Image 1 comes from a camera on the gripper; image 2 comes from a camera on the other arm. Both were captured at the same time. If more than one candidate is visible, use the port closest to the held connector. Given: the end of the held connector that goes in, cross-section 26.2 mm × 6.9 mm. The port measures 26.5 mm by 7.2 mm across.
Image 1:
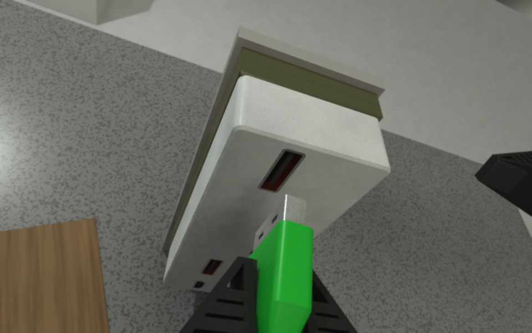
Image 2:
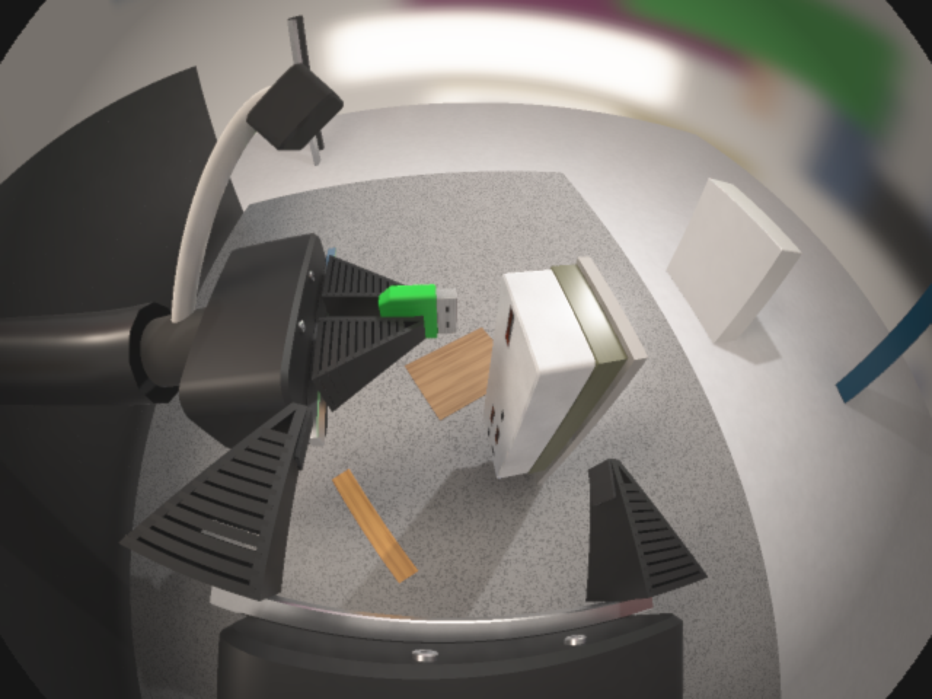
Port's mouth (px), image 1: (280, 172)
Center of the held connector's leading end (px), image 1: (279, 217)
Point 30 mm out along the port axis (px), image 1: (280, 242)
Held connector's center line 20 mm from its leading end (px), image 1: (273, 278)
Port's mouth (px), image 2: (509, 327)
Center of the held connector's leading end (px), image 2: (456, 311)
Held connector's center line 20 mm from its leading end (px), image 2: (416, 313)
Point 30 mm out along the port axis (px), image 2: (453, 334)
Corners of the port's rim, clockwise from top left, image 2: (510, 305), (514, 316), (508, 347), (505, 337)
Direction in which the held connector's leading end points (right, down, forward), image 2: [1.00, -0.04, 0.07]
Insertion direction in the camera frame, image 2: [0.98, -0.13, 0.12]
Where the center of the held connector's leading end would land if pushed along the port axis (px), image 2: (509, 305)
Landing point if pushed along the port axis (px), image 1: (279, 151)

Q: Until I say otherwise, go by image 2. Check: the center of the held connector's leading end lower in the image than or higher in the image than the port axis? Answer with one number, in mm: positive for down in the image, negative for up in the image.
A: -11.6

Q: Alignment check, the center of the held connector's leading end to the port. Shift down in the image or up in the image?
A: Down

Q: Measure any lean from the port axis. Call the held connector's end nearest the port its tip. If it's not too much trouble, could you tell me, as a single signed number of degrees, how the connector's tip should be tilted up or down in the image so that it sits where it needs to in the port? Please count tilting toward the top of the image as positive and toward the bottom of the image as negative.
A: +5°

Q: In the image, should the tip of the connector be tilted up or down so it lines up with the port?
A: up

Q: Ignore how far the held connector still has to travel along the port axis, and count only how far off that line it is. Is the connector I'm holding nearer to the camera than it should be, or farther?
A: It's nearer than it should be.

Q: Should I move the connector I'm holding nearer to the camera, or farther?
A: I should move it farther.

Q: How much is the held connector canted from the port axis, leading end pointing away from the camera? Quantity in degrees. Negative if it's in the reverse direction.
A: -3

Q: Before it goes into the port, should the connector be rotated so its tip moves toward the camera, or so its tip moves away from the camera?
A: It should be rotated so its tip moves away from the camera.
